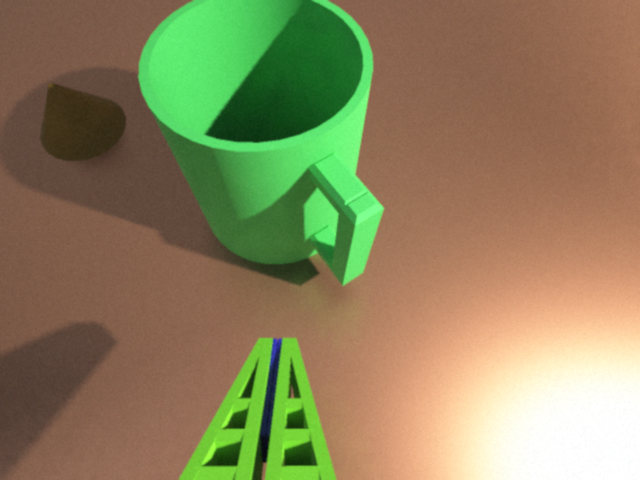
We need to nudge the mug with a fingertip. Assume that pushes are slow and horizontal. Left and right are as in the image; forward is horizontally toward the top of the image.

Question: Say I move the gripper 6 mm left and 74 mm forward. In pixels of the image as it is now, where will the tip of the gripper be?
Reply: [271, 145]

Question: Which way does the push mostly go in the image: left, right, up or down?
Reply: up

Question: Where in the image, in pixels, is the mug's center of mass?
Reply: [278, 161]

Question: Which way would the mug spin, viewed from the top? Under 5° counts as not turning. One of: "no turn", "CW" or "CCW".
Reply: no turn
